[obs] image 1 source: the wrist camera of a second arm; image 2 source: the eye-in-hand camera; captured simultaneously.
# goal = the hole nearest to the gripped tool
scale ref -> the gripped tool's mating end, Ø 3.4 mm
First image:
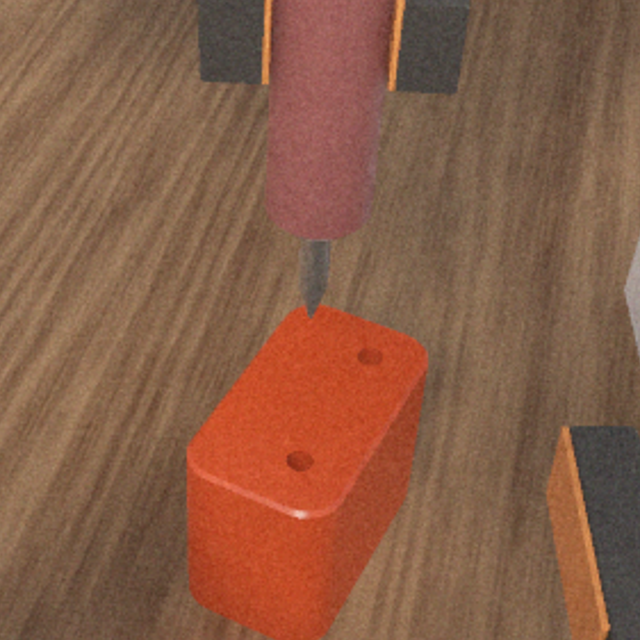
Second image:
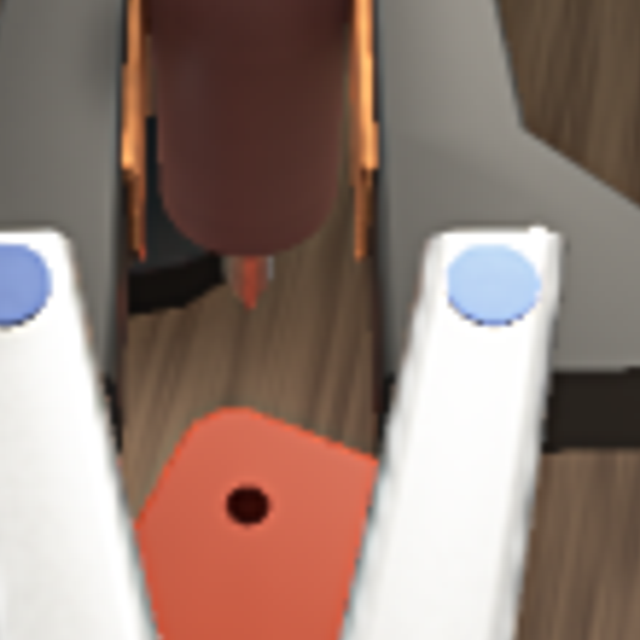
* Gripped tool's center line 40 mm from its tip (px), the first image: [332, 11]
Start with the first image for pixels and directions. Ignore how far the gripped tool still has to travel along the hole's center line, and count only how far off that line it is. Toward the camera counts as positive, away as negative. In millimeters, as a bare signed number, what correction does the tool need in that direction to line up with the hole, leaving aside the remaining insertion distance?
-3
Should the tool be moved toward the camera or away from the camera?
away from the camera
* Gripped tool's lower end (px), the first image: [310, 317]
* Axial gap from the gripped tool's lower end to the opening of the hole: 29 mm
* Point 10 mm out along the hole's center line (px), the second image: [247, 454]
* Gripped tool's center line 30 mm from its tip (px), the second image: [248, 60]
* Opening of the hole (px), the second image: [247, 505]
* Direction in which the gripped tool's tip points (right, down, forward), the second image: [0.00, 0.69, 0.72]
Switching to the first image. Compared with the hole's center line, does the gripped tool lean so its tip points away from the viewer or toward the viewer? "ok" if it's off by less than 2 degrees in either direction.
ok
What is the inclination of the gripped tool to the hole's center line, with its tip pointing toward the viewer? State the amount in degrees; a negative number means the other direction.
-1
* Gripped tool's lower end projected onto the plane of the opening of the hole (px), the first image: [298, 477]
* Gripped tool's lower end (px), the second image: [248, 307]
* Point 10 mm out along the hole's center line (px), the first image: [303, 409]
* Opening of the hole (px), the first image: [300, 460]
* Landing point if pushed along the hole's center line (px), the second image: [248, 473]
